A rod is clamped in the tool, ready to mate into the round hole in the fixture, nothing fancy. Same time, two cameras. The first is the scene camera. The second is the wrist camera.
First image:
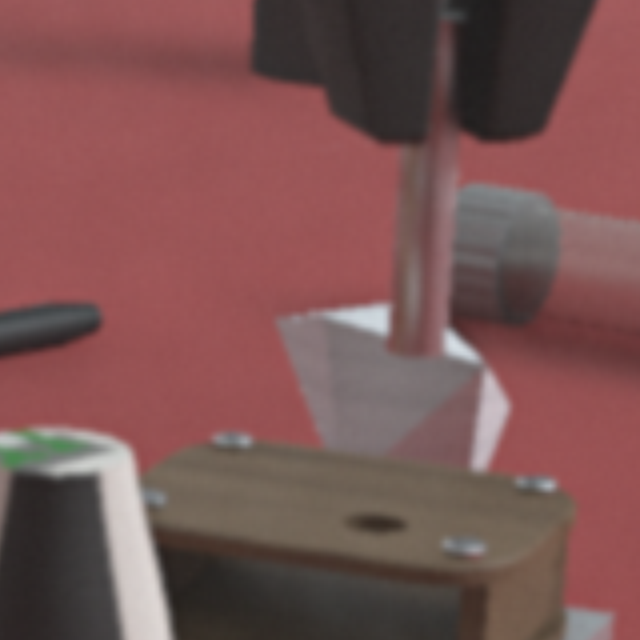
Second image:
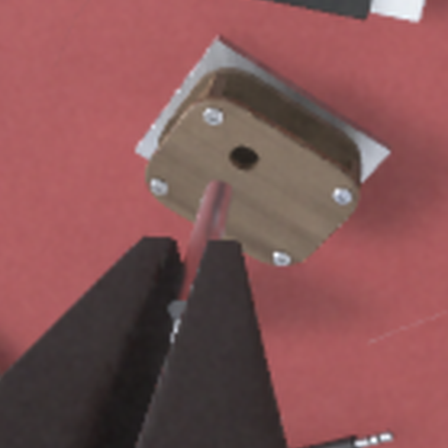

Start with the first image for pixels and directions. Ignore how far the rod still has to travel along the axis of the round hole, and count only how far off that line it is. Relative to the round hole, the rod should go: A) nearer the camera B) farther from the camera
B
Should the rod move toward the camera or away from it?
away
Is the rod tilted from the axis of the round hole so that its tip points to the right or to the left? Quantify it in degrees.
0 degrees
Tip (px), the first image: (415, 351)
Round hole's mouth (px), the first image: (374, 523)
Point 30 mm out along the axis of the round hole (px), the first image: (392, 246)
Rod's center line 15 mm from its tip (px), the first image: (425, 207)
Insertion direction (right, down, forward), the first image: [-0.01, 0.95, 0.32]
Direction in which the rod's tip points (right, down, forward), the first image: [-0.01, 0.95, 0.32]
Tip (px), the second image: (220, 191)
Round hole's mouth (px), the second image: (244, 158)
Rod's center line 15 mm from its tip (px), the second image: (206, 239)
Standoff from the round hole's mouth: 20 mm
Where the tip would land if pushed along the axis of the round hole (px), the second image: (237, 136)
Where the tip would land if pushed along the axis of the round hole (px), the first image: (403, 540)
